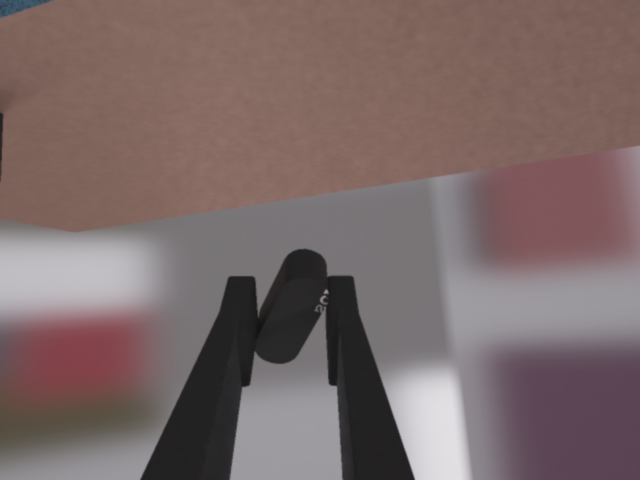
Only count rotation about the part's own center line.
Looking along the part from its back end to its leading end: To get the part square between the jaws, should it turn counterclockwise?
yes

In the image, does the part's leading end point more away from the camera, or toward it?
away

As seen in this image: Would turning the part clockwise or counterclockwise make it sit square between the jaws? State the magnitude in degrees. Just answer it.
counterclockwise, 24°
